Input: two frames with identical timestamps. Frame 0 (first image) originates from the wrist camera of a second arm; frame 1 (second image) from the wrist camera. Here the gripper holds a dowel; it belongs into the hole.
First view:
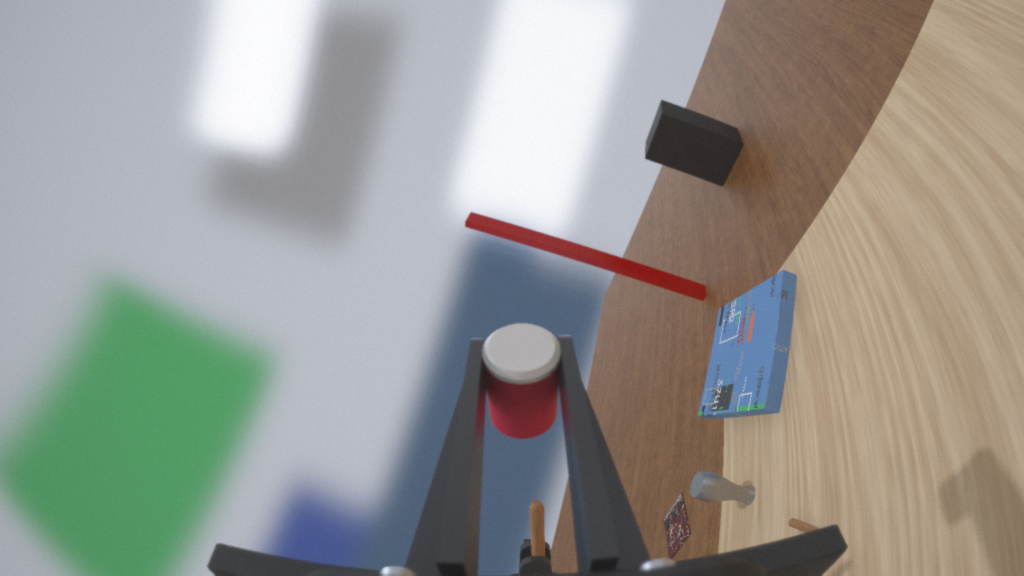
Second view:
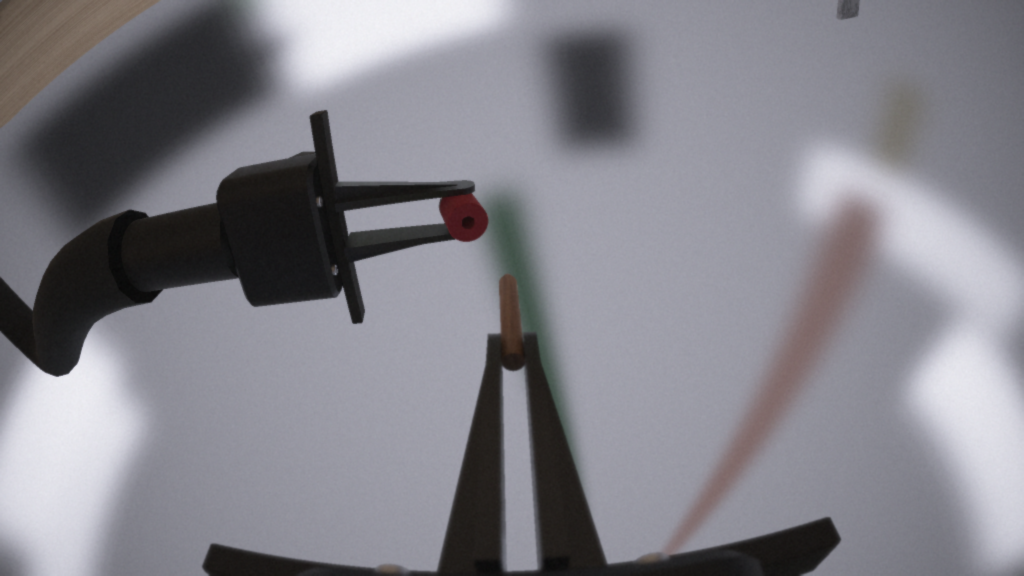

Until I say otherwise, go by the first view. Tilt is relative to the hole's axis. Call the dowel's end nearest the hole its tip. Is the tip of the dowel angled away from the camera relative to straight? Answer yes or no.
yes
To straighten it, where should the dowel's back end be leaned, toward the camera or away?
It should be leaned away from the camera.
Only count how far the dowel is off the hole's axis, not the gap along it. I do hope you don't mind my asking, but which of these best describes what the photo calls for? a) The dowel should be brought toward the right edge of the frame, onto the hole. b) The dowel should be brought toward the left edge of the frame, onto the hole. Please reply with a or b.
b
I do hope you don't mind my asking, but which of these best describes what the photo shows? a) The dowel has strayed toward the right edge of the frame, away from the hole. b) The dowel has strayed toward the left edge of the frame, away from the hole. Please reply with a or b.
a
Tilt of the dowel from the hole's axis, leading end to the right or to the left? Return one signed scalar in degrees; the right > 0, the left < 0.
-1.4
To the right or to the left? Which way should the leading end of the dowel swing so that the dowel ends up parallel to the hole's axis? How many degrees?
right, 1.4°
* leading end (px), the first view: [536, 502]
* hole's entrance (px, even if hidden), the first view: [523, 411]
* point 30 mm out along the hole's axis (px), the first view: [524, 464]
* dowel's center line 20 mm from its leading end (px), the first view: [537, 532]
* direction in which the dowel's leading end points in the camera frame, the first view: [-0.06, -0.92, -0.39]
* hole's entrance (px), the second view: [468, 223]
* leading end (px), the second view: [507, 277]
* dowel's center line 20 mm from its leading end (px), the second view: [509, 311]
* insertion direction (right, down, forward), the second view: [-0.30, -0.48, 0.83]
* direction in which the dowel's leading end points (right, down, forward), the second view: [-0.04, -0.49, 0.87]
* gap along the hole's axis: 60.3 mm
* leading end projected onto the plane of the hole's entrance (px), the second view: [467, 214]
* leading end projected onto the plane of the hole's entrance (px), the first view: [538, 411]
